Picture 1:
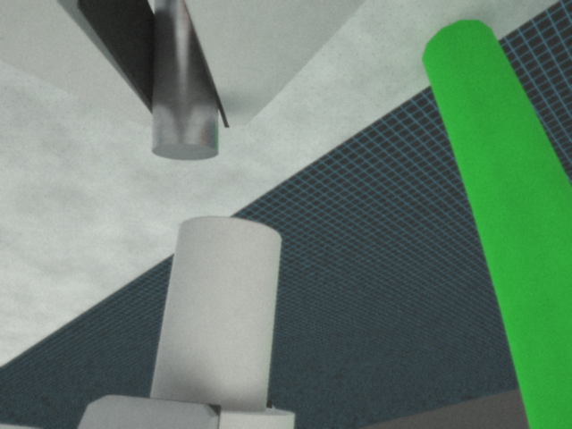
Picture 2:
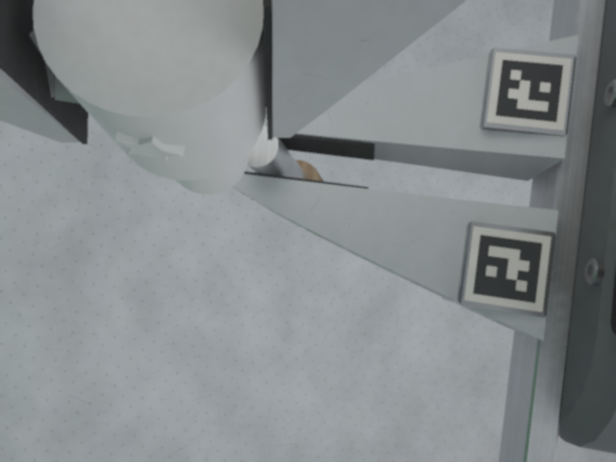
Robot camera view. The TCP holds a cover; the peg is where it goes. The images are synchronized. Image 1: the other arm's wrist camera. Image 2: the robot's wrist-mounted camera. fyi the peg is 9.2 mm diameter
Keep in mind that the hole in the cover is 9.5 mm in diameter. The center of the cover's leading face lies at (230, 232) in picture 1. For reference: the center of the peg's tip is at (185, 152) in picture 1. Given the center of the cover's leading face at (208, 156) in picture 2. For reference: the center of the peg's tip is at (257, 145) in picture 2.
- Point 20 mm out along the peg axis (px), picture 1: (184, 296)
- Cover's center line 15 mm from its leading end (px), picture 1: (217, 334)
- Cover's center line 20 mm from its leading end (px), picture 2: (192, 116)
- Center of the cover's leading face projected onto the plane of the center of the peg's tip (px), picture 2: (225, 168)
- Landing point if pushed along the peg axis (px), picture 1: (230, 162)

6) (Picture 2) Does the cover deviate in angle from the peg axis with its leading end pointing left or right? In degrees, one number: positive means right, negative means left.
-13

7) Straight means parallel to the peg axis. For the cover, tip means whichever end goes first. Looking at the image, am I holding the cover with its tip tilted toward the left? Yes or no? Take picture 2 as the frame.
Yes

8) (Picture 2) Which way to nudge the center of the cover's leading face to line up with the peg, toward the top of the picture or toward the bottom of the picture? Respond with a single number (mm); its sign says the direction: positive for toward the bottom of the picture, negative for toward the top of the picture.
-5

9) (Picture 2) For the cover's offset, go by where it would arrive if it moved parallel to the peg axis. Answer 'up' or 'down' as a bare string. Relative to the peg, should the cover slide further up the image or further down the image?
up

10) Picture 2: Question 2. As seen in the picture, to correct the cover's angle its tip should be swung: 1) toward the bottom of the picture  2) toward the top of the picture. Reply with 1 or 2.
2

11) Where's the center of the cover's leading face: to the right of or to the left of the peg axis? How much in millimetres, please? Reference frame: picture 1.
Right, 7 mm

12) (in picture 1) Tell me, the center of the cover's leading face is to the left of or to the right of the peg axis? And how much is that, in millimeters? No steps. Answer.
Right, 7 mm

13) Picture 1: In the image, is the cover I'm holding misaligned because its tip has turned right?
Yes

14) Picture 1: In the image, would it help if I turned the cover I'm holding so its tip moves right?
No
